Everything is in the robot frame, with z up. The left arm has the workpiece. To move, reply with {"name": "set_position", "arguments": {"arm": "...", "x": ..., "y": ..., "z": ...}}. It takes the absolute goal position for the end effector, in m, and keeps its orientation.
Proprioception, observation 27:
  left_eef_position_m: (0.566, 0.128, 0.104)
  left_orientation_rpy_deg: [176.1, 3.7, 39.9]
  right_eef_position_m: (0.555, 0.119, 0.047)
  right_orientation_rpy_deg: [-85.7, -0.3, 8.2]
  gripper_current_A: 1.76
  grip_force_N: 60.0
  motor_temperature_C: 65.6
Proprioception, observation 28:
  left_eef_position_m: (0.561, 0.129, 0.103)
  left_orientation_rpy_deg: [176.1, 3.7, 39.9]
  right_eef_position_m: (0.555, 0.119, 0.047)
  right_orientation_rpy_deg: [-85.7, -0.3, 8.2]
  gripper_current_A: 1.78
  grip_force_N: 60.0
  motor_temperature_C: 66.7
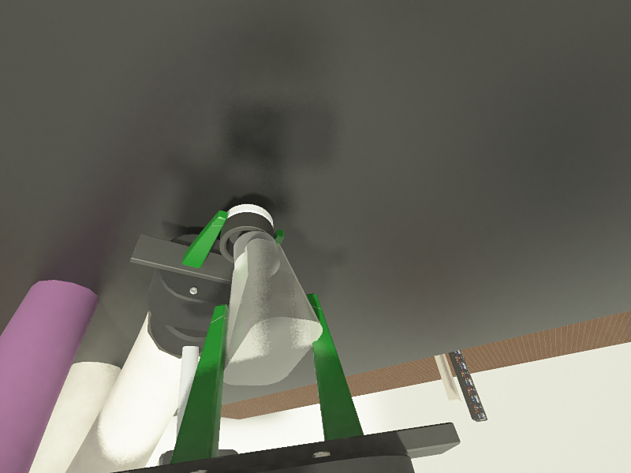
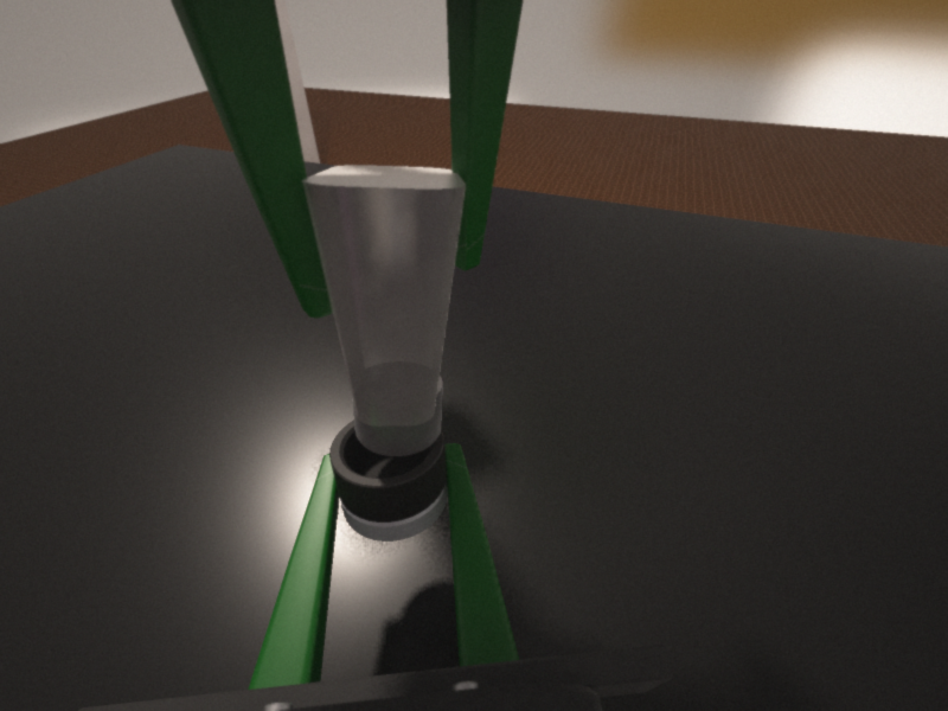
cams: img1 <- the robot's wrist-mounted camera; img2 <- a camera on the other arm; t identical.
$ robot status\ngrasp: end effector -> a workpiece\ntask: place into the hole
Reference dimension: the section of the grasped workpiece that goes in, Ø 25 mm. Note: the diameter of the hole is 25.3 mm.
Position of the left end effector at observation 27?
(0.566, 0.128, 0.104)

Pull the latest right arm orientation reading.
[-85.7, -0.3, 8.2]
